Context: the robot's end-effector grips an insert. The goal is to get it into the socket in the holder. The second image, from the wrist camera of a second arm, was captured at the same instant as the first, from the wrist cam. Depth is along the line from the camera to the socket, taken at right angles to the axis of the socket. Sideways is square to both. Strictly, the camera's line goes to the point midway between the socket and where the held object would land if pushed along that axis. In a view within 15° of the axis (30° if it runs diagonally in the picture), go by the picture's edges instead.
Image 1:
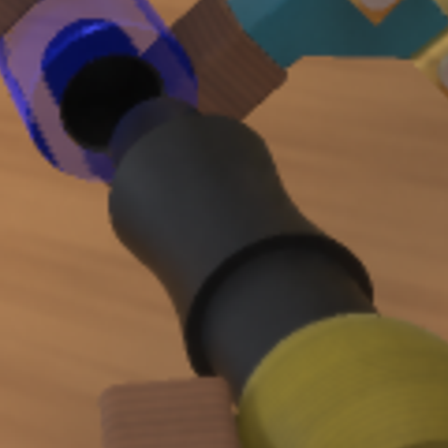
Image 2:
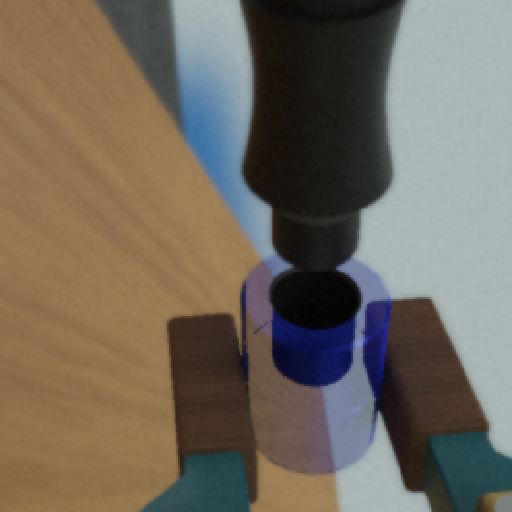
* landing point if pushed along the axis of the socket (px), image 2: [311, 306]
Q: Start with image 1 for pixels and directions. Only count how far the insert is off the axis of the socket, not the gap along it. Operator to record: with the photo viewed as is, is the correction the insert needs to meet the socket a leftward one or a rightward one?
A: Leftward
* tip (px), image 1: [158, 142]
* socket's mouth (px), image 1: [113, 104]
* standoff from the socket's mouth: 10 mm
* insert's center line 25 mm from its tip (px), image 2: [320, 54]
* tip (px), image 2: [314, 241]
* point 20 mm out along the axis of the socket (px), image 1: [167, 195]
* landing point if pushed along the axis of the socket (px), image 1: [130, 97]
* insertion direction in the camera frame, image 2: [0.08, 0.80, 0.59]
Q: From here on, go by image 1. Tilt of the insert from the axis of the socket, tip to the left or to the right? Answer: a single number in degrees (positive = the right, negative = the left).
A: -1
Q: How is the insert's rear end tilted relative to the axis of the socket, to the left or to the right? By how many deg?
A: right, 1°
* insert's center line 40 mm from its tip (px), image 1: [311, 366]
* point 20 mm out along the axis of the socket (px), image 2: [320, 165]
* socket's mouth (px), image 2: [314, 295]
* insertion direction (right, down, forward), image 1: [-0.19, -0.42, 0.89]
